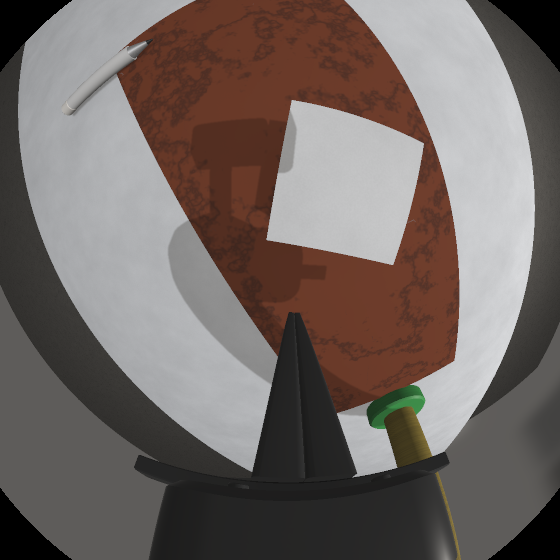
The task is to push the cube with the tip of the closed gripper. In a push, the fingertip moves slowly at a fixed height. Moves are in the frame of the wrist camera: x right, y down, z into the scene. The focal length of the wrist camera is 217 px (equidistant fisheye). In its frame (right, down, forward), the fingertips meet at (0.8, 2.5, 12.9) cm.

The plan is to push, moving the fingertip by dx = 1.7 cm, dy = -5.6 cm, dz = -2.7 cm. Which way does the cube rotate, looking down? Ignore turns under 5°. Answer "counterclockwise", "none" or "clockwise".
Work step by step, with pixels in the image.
The push goes from (293, 320) to (329, 216).
In the image, it goes mostly up.
The center of mass is at (335, 183). Projected to the push's height, it's at (343, 184).
The push's line passes through the center of mass.
Pushing up, through the center of mass, slides it with almost no turn.
Answer: none
